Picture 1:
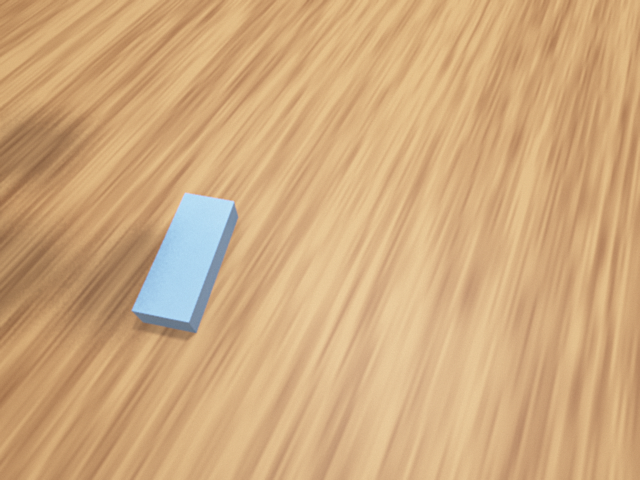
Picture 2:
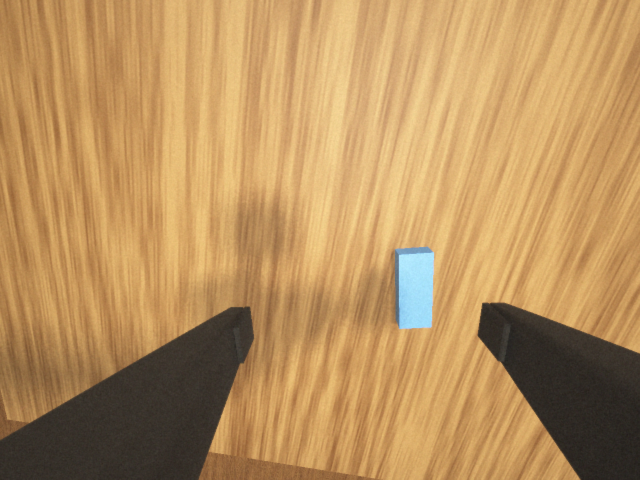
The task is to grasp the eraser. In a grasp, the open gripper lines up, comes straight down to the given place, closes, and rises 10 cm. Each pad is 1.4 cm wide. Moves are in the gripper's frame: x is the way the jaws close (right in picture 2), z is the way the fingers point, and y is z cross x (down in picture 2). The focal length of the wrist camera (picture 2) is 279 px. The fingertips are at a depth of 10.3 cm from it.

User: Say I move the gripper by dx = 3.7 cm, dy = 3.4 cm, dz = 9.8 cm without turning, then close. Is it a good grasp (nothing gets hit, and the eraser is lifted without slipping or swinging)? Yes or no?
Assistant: Yes

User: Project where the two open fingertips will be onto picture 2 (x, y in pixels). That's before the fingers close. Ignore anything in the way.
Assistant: [342, 284] and [457, 282]
